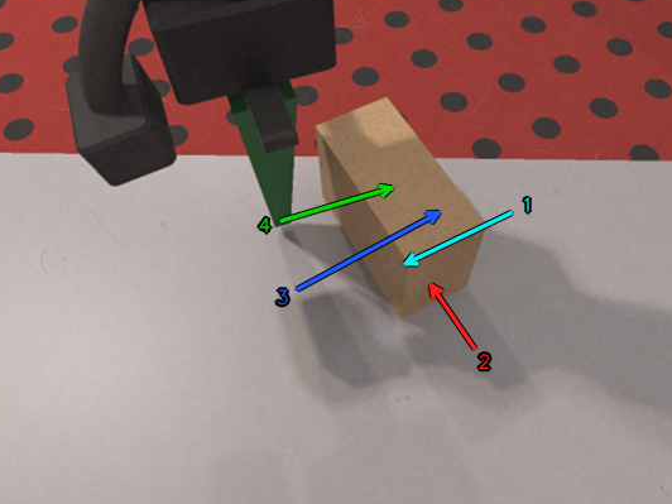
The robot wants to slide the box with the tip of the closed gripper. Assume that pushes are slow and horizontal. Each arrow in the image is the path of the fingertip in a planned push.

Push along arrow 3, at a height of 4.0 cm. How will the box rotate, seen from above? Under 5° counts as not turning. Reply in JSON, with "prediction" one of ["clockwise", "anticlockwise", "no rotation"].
{"prediction": "anticlockwise"}
